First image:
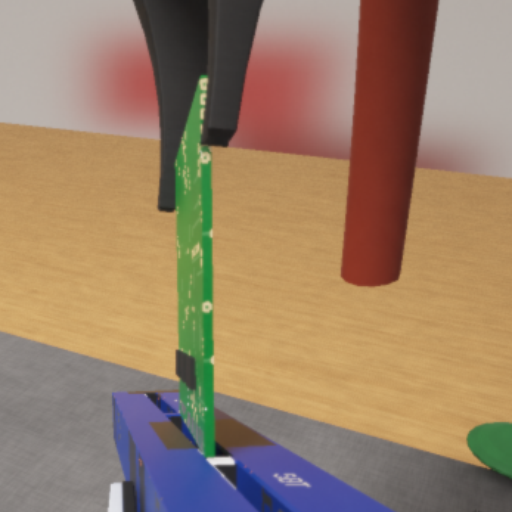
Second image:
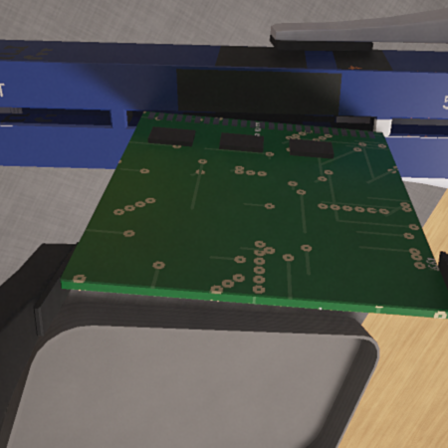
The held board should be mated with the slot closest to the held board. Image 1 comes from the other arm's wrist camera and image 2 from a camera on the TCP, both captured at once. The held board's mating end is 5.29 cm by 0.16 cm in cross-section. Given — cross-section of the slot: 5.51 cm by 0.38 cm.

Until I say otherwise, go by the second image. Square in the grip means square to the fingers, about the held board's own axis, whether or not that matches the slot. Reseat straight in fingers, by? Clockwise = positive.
-4°
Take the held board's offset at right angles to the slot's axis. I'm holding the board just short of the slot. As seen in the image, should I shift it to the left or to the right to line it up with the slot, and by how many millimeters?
To the left, 3.1 mm
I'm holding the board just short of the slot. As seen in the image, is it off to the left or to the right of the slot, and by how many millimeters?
To the right, 3.1 mm
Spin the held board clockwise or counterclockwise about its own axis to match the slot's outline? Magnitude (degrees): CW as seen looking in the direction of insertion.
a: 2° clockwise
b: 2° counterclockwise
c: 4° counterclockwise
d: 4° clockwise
c
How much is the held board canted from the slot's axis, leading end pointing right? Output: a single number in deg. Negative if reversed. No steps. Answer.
-1
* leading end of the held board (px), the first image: (193, 431)
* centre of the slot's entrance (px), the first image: (192, 431)
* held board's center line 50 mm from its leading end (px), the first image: (189, 175)
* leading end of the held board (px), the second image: (263, 124)
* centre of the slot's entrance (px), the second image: (250, 122)
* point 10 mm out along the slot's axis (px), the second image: (248, 141)
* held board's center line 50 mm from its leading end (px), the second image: (260, 261)
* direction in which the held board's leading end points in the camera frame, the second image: [0.01, -0.45, 0.89]
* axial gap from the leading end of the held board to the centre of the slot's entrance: 0.4 mm
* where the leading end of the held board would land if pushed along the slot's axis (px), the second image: (263, 124)
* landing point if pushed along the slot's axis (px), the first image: (193, 433)
